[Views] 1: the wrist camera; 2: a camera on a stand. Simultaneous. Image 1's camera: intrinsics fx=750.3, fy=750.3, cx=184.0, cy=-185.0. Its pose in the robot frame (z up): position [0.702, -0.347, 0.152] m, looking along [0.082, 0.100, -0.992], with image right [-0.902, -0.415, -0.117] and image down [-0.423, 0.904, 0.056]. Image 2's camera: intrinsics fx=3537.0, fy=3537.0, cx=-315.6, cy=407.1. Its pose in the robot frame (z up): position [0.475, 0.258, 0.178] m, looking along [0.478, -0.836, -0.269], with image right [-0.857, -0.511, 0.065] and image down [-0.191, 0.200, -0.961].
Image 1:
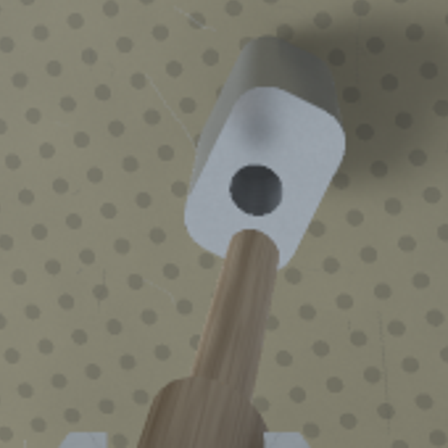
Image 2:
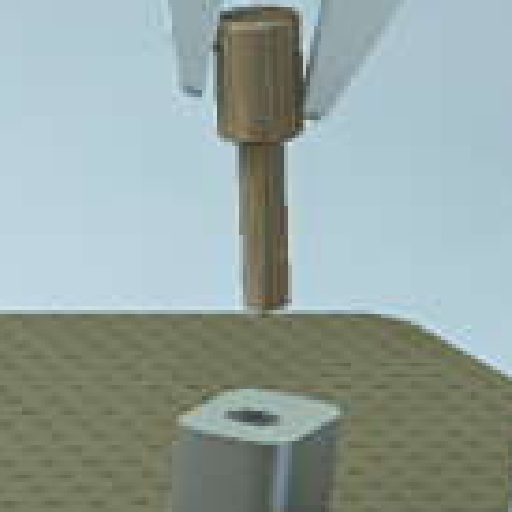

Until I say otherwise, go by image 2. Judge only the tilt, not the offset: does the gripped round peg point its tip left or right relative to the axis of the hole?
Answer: Right
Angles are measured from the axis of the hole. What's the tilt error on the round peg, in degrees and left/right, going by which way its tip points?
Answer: 8° right
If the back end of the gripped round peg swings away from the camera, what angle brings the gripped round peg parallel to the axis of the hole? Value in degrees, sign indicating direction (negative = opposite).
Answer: 5
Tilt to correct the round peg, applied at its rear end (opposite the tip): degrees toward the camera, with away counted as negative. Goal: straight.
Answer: -5°
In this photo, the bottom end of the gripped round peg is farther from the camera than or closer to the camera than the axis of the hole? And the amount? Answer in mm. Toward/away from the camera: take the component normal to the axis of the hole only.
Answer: Farther, 1.2 mm
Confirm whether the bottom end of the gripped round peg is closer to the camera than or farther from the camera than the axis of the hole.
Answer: Farther
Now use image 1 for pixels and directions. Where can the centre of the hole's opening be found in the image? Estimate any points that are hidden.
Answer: [256, 190]
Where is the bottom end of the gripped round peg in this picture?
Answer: [253, 253]
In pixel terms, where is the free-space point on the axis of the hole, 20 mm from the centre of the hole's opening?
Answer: [253, 265]
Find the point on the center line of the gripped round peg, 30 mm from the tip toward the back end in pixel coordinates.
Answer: [207, 440]
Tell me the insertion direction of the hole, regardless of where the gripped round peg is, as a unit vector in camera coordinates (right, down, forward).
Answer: [0.12, -0.06, 0.99]
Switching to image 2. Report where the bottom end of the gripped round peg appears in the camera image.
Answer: [266, 304]
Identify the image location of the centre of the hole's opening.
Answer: [253, 417]
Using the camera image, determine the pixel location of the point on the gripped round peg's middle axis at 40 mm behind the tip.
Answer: [258, 67]
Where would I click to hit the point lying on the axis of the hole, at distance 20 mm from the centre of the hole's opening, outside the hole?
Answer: [267, 300]
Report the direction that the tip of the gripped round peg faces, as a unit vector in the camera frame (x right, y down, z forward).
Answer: [0.09, 0.94, 0.32]
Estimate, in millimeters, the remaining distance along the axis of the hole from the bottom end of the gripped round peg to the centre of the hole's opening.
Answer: 19.1 mm
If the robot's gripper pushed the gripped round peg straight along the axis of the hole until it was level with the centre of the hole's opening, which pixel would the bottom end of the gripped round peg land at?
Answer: [253, 415]
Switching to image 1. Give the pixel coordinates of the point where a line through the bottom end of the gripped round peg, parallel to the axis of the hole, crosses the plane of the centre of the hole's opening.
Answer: [256, 183]
